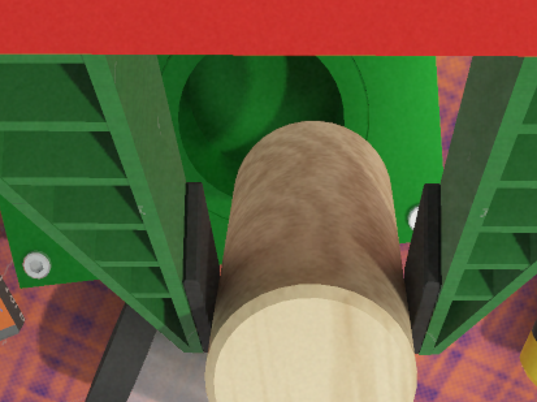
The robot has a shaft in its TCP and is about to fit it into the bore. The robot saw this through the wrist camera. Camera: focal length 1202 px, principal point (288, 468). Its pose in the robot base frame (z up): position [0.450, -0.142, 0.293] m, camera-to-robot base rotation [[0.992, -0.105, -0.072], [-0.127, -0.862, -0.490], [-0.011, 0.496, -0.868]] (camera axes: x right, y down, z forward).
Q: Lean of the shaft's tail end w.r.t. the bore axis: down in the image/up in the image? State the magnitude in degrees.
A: Down, 4°
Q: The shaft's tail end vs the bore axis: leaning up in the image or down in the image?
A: Down
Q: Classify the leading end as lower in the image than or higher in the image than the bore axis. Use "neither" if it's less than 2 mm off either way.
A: Lower
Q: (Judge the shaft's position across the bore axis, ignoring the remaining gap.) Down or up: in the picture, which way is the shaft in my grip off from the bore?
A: down
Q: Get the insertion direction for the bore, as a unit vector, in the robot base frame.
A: [0.00, 0.00, -1.00]
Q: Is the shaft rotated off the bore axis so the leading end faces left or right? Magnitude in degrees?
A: Right, 1°
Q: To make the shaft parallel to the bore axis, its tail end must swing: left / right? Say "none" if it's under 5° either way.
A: none
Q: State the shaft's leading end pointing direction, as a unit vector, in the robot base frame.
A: [0.02, 0.07, -1.00]
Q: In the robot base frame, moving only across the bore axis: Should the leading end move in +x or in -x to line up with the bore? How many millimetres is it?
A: -x, 10.0 mm
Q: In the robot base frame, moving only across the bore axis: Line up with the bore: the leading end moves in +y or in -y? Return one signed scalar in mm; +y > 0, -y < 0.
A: 7.7
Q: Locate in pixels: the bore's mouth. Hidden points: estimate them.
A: (261, 121)
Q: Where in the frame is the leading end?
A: (312, 196)
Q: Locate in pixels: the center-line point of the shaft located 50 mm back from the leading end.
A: (311, 312)
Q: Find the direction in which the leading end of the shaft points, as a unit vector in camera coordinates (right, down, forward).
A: [0.02, -0.55, 0.83]
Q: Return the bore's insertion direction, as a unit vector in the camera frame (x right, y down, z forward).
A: [0.01, -0.50, 0.87]
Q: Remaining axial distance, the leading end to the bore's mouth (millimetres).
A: Can't tell exactly from nearly end-on: probably 19 to 46 mm. A look from the side would settle it.
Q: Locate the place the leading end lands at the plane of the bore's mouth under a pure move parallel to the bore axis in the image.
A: (311, 151)
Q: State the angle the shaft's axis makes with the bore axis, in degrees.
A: 4°
